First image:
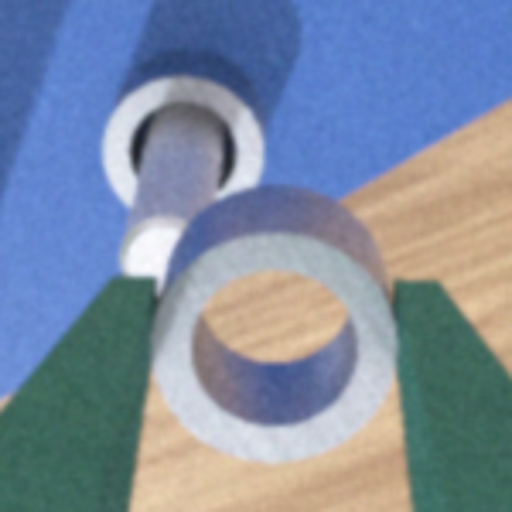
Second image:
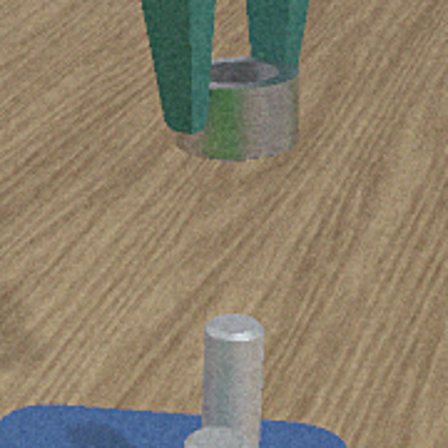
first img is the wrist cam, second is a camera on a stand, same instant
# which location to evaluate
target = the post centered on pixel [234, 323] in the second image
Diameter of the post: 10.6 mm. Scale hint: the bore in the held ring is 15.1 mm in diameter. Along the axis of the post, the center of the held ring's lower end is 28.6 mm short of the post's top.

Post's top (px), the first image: x=164, y=261
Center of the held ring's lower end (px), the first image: x=275, y=290
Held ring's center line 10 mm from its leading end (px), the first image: x=274, y=334
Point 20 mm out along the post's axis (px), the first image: x=149, y=344
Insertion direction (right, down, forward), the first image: [-0.01, -0.25, 0.97]
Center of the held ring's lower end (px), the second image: x=236, y=142
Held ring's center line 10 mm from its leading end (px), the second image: x=236, y=89
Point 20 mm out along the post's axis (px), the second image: x=238, y=219
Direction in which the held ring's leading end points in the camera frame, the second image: [0.08, 0.93, 0.35]
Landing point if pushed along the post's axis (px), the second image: x=231, y=286
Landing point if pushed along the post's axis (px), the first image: x=277, y=179

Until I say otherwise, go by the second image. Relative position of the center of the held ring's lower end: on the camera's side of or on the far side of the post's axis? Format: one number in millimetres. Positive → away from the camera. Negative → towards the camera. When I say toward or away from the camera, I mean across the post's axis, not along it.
16.7

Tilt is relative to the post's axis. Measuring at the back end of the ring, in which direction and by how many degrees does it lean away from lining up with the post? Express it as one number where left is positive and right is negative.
+2°

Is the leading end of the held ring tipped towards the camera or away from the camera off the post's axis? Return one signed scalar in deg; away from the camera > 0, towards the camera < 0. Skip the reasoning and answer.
-2
